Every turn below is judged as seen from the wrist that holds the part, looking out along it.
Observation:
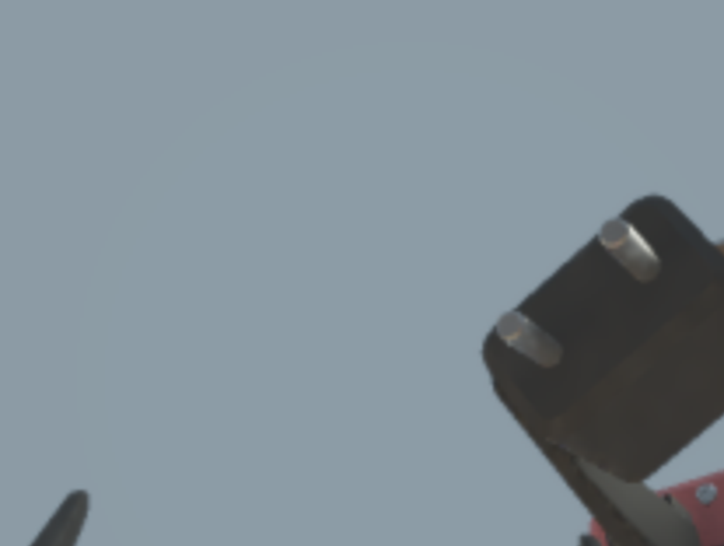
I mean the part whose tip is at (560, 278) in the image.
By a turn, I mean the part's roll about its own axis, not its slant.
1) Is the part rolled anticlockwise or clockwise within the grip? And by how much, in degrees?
clockwise, 23 degrees
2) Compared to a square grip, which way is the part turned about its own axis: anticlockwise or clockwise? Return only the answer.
clockwise
